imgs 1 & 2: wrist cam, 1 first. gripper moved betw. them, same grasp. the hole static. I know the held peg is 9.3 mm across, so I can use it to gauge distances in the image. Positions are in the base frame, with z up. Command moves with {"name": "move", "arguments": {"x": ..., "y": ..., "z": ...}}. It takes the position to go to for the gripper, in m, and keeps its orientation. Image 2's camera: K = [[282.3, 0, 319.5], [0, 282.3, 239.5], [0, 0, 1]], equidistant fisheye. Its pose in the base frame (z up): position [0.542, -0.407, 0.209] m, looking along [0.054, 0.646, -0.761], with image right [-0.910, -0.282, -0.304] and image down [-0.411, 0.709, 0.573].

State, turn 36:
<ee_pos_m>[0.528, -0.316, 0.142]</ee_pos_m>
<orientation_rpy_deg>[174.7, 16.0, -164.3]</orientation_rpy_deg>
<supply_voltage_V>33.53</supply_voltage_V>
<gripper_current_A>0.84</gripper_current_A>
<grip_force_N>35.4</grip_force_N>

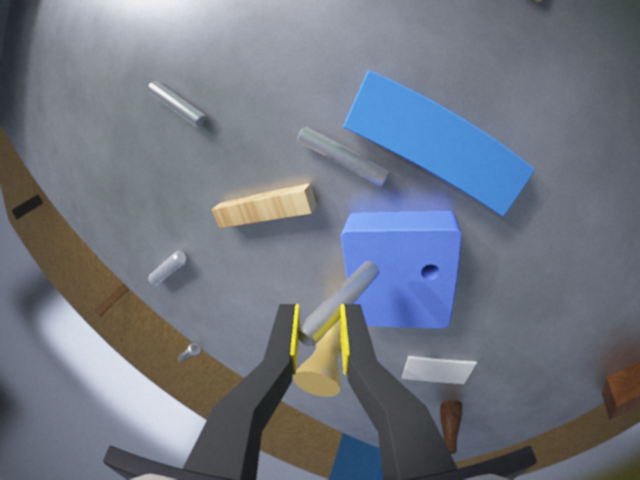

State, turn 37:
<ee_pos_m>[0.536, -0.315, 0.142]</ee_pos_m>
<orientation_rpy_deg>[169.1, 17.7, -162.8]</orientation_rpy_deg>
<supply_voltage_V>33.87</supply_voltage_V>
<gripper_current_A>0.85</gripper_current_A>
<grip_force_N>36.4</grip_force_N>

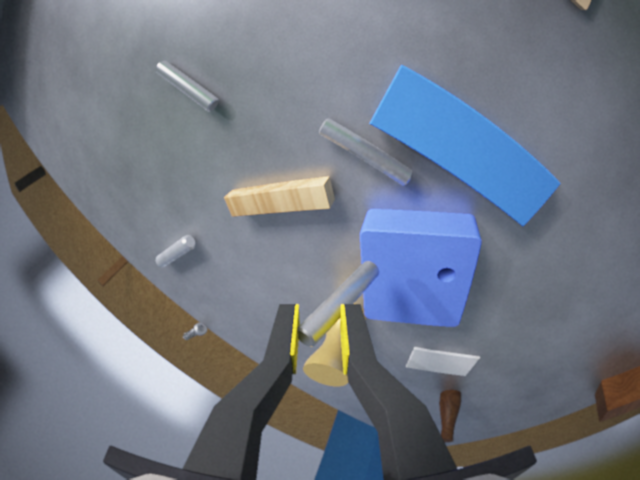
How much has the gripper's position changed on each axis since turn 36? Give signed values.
[0.008, 0.001, 0.000]
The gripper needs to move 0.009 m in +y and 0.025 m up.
{"name": "move", "arguments": {"x": 0.536, "y": -0.306, "z": 0.167}}
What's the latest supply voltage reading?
33.87 V
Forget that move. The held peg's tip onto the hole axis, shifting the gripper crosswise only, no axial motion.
{"name": "move", "arguments": {"x": 0.495, "y": -0.318, "z": 0.142}}
